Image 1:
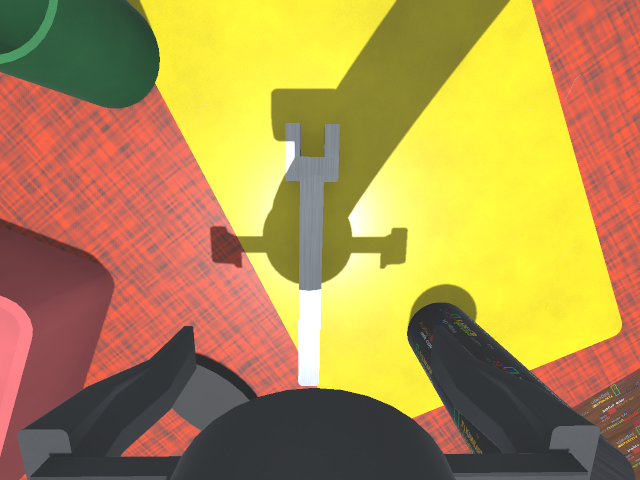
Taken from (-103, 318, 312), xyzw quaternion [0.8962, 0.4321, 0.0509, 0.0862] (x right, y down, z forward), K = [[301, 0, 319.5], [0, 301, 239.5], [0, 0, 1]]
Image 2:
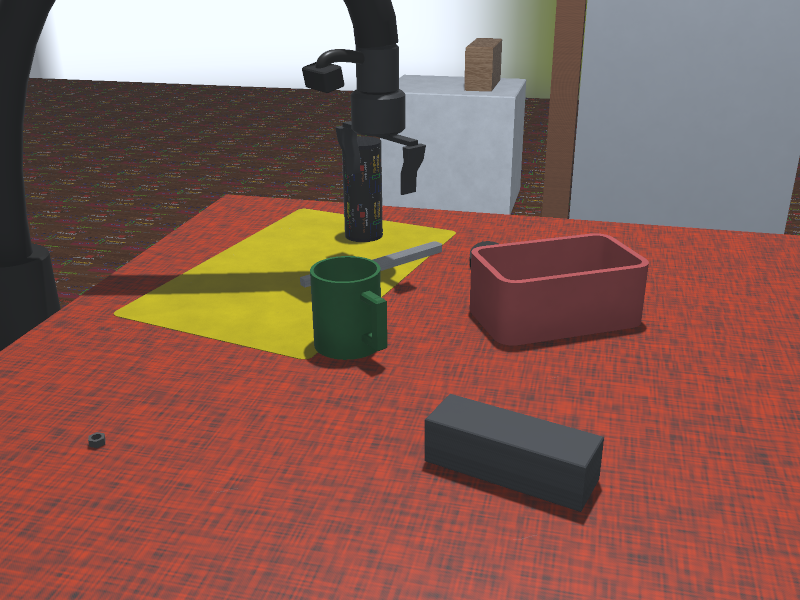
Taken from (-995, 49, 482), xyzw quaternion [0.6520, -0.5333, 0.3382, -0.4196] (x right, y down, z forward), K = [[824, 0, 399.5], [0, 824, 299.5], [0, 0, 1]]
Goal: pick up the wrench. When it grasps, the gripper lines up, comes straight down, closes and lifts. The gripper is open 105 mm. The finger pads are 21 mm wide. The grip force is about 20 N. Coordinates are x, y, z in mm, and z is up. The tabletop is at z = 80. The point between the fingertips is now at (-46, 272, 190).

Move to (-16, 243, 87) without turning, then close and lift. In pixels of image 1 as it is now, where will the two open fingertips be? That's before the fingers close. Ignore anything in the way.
(244, 324) and (373, 324)

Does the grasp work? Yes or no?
Yes

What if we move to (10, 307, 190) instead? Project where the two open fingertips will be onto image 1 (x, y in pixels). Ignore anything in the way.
(335, 391) and (560, 389)

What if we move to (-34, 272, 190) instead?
(214, 368) and (447, 367)
